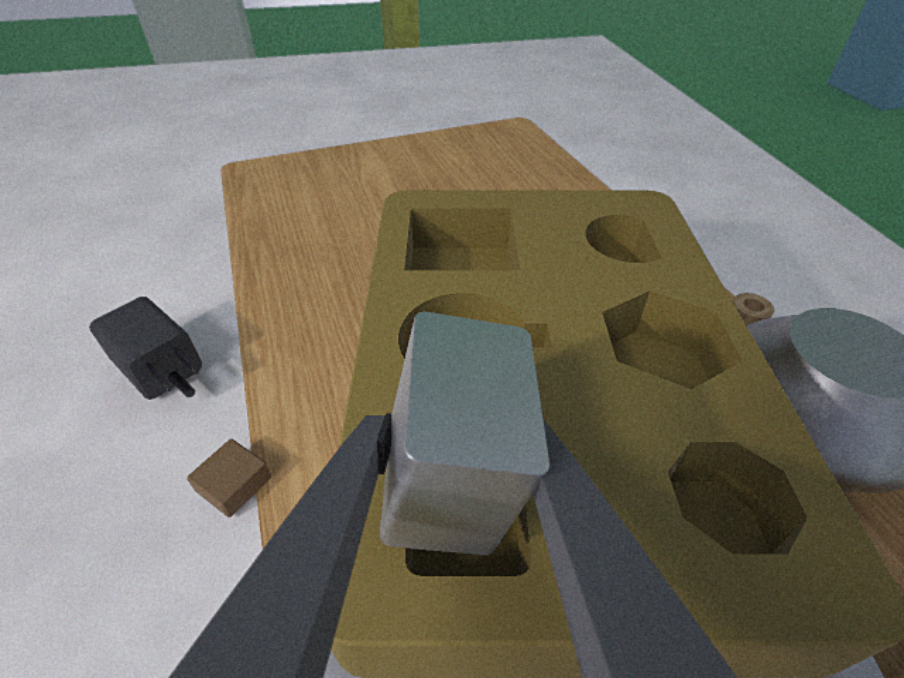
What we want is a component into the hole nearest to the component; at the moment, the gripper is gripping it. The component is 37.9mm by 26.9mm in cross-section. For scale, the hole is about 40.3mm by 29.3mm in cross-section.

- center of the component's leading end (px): [439, 474]
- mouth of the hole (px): [466, 493]
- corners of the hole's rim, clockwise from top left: [413, 427], [517, 427], [533, 576], [403, 576]
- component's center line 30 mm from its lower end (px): [468, 403]
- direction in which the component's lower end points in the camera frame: [-0.22, 0.69, 0.69]
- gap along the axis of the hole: 5.5 mm
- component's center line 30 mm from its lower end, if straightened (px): [437, 400]
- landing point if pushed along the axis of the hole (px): [440, 485]

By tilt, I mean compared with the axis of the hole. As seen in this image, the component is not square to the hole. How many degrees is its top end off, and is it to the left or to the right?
13 degrees, to the right

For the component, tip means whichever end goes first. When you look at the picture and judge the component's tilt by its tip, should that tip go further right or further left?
The tip should go further right.

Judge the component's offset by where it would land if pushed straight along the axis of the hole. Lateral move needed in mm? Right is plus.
6.8 mm

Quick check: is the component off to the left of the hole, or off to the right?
It's off to the left.

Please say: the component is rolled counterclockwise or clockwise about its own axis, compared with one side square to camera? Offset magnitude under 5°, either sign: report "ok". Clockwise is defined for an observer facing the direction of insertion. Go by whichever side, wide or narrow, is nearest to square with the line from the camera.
counterclockwise

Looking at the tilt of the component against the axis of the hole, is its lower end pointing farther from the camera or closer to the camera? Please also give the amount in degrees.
0°

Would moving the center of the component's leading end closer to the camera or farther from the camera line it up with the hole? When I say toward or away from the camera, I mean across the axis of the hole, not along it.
closer

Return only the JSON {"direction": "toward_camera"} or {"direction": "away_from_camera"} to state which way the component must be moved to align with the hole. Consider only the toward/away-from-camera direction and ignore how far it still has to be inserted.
{"direction": "toward_camera"}
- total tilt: 13°
